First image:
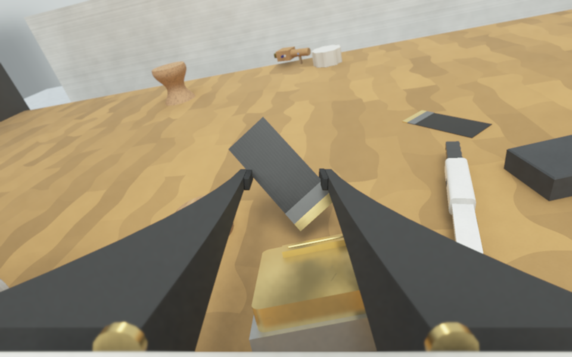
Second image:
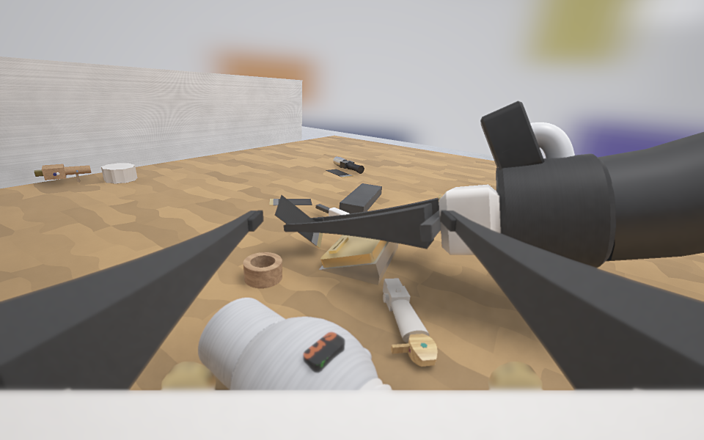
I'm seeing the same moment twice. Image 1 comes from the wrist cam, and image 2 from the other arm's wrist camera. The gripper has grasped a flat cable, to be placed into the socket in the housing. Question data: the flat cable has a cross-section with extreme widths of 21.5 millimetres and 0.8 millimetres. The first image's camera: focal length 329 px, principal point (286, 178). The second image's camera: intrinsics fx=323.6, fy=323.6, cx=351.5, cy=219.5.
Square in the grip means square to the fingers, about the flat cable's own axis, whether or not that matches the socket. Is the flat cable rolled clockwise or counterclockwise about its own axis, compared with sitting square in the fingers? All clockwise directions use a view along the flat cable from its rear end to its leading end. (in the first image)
clockwise
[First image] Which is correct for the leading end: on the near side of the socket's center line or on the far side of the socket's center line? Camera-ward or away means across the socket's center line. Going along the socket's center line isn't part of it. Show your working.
The first image: leading end at (319, 214), socket at (316, 241)
The second image: leading end at (321, 238), socket at (338, 243)
Let g be the gap along the axis, d the offset away from the first image's camera, and s the offset to the right in the first image
s ≈ 3.3 mm
In the first image it looks 11.1 mm out along the axis: 0.93 g + 0.37 d = 11.1
In the second image it looks -12.2 mm across the axis (right is positive): -0.87 d + 0.49 s = -12.2
Solving: g = 5.6 mm, d = 15.9 mm
Final answer: far side
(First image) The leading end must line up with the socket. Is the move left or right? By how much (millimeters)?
left, 3.3 mm
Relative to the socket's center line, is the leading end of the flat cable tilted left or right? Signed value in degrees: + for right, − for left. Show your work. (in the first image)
Leading end at (319, 214)
30 mm back along its center line: (273, 163)
If it were straight, that would be at (305, 146)
The difference has a component of 35.6 px left
At about 2.34 px/mm, that's 35.6 / 2.34 = 15.2 mm
Its rear end leans asin(15.2 / 30) = 30° that way, so its leading end points right
Final answer: 30
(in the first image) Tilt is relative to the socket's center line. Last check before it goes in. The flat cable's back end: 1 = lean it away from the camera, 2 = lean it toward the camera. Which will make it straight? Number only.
2
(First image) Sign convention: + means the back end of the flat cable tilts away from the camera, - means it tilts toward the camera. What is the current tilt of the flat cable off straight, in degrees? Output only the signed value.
+17
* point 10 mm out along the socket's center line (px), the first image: (311, 217)
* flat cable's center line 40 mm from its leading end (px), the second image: (286, 211)
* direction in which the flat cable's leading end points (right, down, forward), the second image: [0.63, 0.55, 0.54]
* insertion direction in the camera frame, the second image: [0.27, 0.93, 0.25]
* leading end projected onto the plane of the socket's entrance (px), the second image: (323, 244)
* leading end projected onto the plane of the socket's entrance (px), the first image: (321, 226)
